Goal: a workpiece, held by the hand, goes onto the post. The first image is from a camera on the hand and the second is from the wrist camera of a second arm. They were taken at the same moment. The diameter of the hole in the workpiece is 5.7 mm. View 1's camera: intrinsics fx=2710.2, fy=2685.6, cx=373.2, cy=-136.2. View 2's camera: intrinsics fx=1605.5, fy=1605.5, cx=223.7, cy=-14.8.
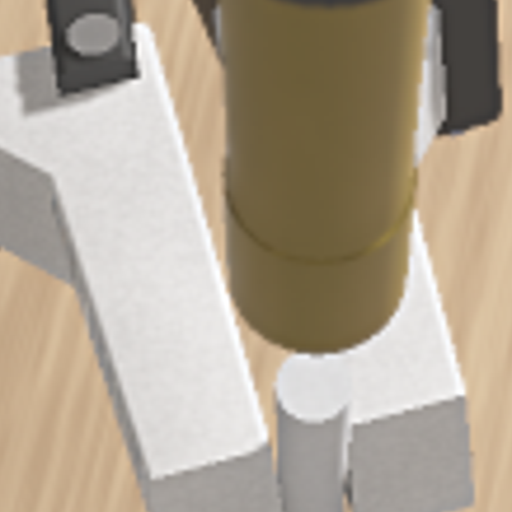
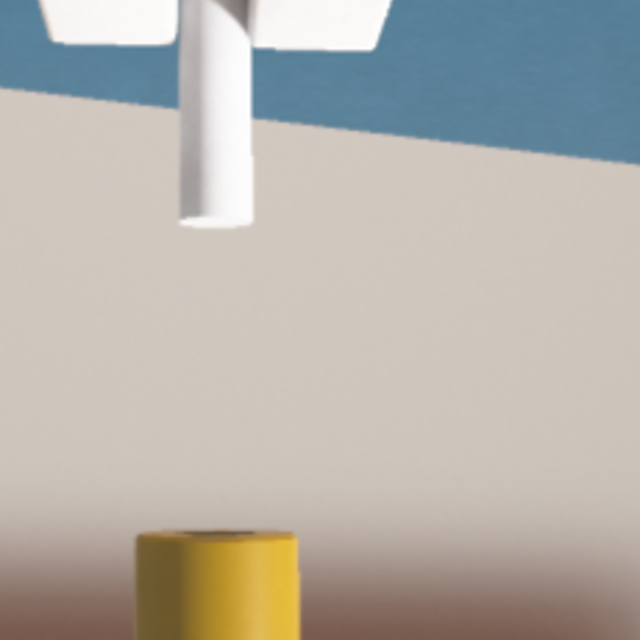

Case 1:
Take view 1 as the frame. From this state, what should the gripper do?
It's lined up and straight, so push it straight on.
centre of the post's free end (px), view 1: (313, 385)
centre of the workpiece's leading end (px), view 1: (317, 271)
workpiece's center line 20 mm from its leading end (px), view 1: (320, 143)
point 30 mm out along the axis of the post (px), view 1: (317, 221)
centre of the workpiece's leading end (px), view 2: (216, 533)
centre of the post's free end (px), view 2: (215, 222)
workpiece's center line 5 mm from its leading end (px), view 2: (216, 608)
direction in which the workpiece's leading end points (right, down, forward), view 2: [0.00, -0.96, 0.28]
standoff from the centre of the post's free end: 22 mm
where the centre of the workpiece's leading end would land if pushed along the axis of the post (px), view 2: (215, 222)
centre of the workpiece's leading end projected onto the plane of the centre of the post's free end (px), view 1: (314, 386)
